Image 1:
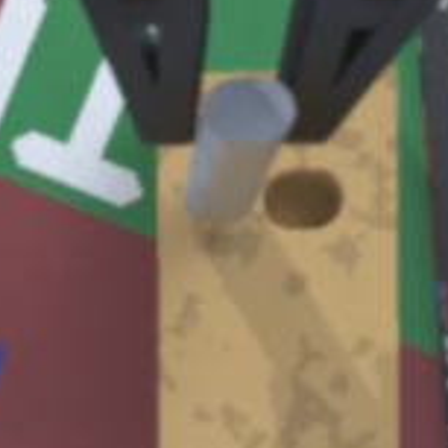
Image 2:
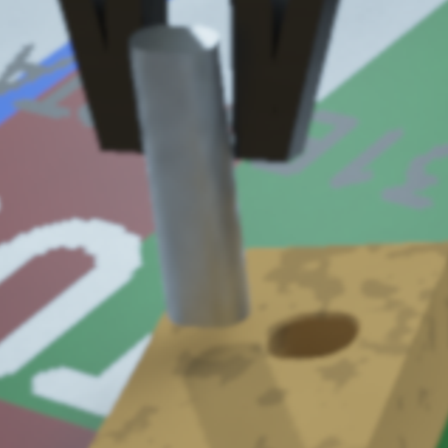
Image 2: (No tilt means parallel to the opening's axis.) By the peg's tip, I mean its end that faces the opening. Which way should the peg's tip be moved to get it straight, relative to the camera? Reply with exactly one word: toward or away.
away

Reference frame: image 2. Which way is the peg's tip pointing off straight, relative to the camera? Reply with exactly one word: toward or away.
toward

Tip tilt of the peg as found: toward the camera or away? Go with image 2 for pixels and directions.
As found, the tip is tilted 3° toward the camera.

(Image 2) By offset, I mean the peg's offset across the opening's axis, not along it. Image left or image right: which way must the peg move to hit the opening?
Image right

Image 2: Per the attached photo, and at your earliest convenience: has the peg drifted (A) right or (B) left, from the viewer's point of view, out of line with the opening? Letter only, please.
B

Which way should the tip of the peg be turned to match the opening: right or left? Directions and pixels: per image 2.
Right

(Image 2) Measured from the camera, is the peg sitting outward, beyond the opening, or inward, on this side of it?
Outward
